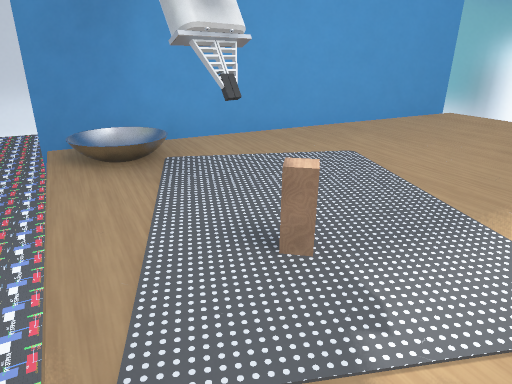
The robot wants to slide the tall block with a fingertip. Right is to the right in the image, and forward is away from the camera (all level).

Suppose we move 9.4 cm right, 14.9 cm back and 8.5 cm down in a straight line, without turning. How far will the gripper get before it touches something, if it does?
About 14.9 cm
